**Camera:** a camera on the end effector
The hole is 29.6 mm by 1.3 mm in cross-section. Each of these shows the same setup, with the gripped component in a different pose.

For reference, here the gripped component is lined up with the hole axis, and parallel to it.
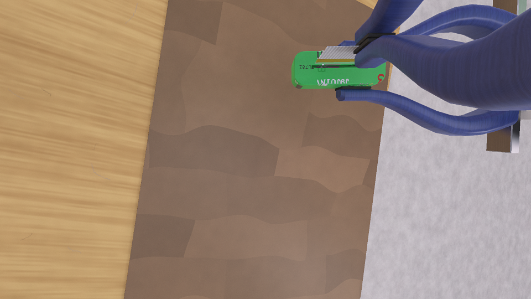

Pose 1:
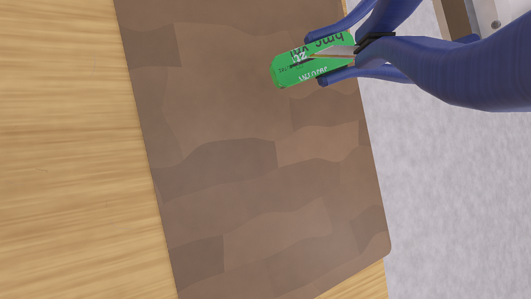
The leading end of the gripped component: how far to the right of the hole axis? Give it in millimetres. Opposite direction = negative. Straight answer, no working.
5.6
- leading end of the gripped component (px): [335, 57]
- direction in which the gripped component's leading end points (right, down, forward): [-0.19, -0.16, 0.97]
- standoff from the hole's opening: 17.3 mm

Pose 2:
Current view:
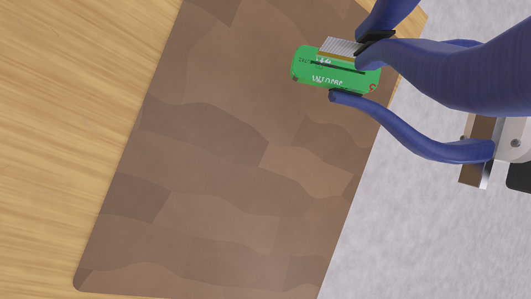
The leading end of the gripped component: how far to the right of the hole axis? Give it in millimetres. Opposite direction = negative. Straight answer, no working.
0.0
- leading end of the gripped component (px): [344, 62]
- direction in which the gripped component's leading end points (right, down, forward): [0.01, -0.08, 1.00]
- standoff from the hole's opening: 12.9 mm

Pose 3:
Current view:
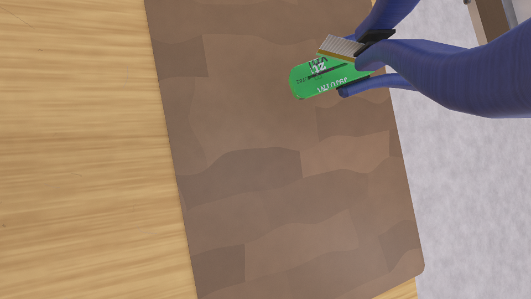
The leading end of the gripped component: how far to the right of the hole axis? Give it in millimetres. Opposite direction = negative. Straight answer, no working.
2.4
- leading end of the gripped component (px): [344, 61]
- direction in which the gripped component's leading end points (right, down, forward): [0.01, -0.08, 1.00]
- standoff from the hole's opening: 10.6 mm

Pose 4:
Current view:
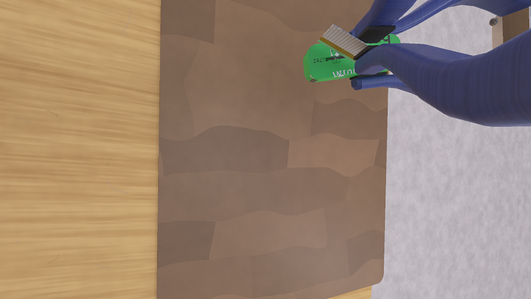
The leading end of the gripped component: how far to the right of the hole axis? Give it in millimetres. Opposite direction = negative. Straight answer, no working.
-7.0
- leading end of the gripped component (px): [343, 55]
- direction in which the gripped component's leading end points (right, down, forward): [-0.02, -0.16, 0.99]
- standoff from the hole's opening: 3.6 mm

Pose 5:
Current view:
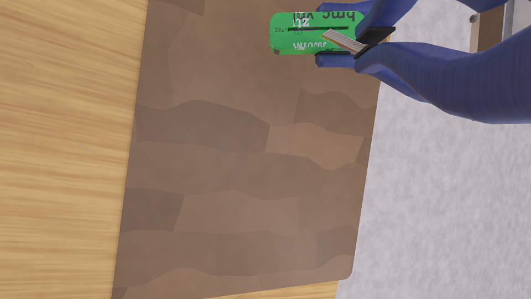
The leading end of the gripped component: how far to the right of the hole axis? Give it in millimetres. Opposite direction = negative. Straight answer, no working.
13.4
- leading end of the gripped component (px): [346, 49]
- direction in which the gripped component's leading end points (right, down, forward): [0.04, -0.28, 0.96]
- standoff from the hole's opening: 3.4 mm

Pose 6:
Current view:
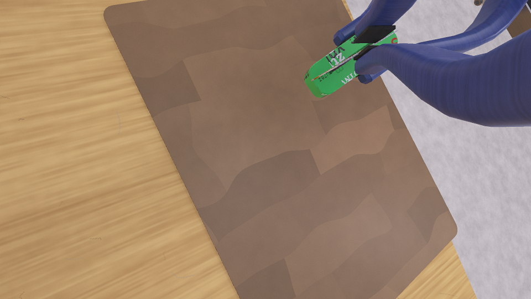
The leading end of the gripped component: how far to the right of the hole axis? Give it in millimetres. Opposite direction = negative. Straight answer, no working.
-9.9
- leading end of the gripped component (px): [335, 66]
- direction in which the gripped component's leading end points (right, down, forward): [-0.18, -0.05, 0.98]
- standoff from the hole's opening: 3.0 mm

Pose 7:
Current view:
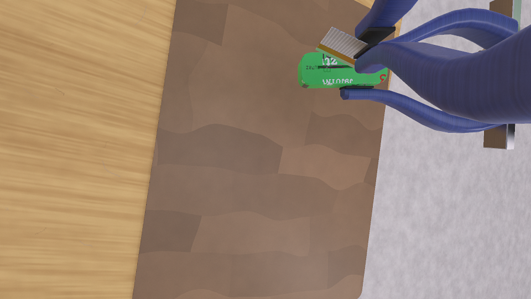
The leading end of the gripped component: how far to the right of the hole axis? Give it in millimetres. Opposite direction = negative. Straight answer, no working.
-5.6
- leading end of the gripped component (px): [342, 61]
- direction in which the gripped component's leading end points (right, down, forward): [-0.04, -0.06, 1.00]
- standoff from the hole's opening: 15.6 mm
